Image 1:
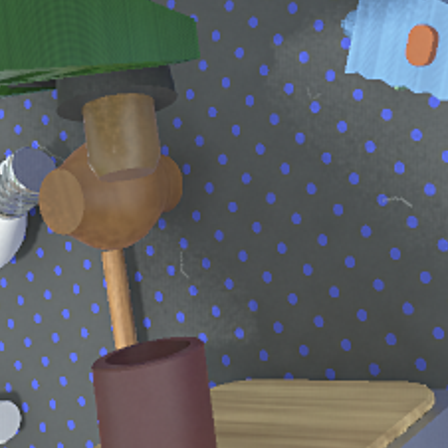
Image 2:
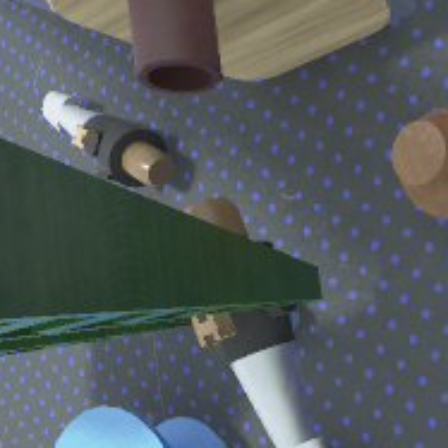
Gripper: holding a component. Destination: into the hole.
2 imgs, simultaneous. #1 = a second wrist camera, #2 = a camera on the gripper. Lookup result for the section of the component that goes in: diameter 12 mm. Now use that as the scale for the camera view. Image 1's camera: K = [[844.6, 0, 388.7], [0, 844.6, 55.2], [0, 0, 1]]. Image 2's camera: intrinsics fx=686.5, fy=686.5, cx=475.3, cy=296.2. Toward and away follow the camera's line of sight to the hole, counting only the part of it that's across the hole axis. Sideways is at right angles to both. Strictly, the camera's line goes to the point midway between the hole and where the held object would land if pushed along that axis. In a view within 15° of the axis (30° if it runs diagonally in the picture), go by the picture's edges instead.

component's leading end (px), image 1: (127, 174)
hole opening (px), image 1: (148, 351)
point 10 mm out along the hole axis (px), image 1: (140, 290)
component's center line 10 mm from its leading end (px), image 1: (120, 119)
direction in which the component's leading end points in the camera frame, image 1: [0.22, 0.93, -0.29]
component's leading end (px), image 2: (207, 205)
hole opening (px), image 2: (180, 78)
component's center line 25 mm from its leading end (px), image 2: (246, 309)
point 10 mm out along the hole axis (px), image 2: (185, 121)
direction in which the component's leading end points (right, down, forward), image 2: [-0.36, -0.93, 0.03]
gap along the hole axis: 29.4 mm
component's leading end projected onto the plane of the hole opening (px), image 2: (192, 78)
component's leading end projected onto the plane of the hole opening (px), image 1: (148, 348)
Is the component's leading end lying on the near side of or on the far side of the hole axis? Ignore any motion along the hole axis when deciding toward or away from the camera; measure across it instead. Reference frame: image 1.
far side
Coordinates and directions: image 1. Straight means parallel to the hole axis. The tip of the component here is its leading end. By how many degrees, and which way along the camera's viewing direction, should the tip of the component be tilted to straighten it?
13° away from the camera
